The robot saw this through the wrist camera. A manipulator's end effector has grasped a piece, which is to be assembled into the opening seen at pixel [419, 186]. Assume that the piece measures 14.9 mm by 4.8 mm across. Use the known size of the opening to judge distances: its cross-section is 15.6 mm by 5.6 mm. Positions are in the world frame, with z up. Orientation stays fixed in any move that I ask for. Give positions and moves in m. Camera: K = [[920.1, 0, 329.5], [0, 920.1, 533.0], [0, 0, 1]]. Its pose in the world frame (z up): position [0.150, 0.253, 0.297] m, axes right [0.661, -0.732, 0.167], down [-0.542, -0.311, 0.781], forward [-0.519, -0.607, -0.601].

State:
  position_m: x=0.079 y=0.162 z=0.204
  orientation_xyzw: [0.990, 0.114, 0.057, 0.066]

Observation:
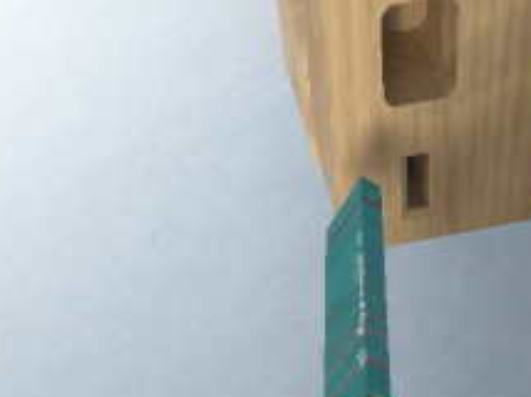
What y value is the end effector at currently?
0.162
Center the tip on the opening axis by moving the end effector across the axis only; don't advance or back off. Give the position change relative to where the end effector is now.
x=0.003 y=-0.027 z=-0.002
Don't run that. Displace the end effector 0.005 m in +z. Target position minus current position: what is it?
x=0.000 y=0.000 z=0.005
